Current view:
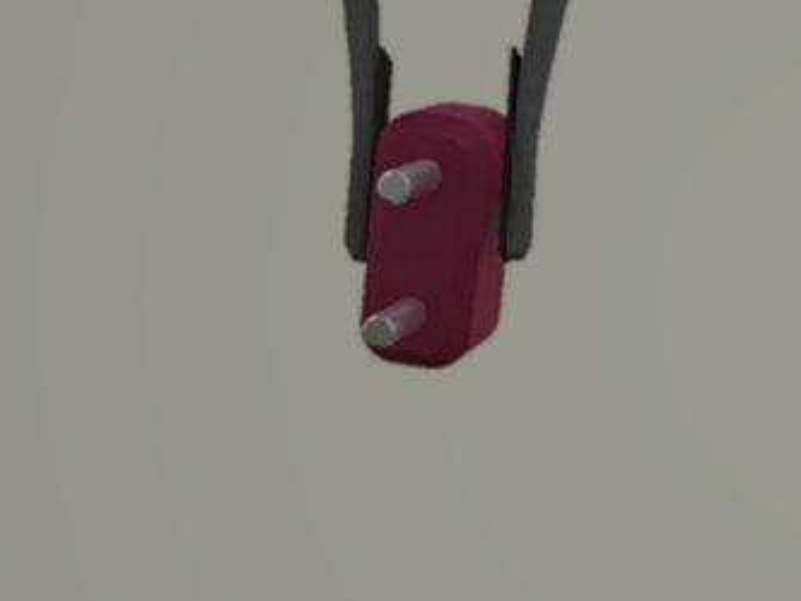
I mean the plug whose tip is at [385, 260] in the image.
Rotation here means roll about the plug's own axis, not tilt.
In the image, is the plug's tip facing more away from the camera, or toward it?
Toward
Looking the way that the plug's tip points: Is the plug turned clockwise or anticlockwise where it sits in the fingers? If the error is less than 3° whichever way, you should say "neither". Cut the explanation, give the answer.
Anticlockwise
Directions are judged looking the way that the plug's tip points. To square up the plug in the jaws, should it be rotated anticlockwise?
No
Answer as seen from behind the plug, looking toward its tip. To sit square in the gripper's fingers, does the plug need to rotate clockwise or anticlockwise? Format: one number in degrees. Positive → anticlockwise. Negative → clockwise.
-9
